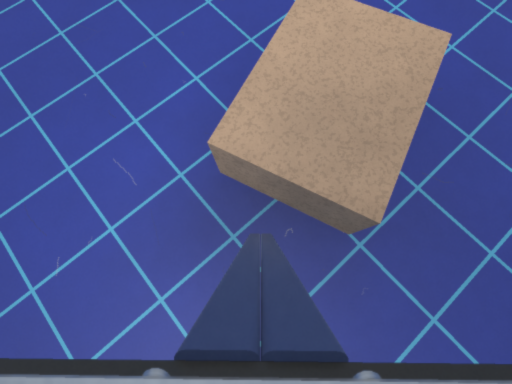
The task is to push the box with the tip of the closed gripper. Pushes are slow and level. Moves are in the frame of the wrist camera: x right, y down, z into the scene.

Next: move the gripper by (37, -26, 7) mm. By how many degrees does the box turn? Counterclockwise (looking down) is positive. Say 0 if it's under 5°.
12

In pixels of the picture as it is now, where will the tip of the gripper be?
(337, 181)

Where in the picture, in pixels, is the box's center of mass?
(327, 108)
